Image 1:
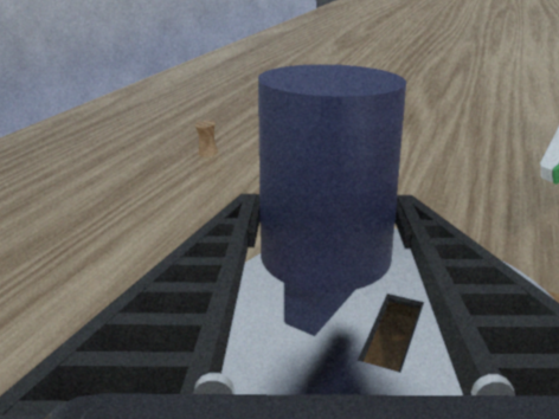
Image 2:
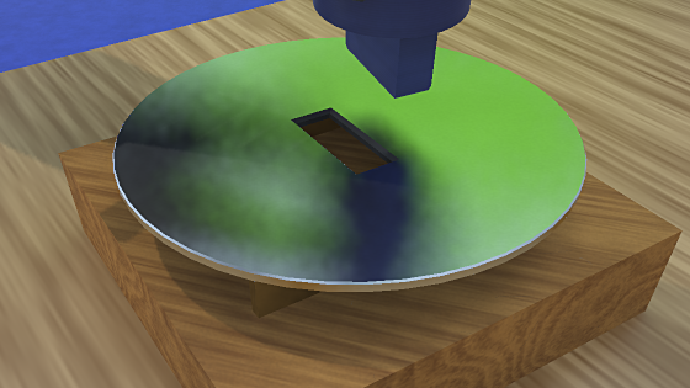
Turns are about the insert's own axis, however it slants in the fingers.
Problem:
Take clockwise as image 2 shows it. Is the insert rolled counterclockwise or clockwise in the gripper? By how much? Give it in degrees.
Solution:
31° clockwise
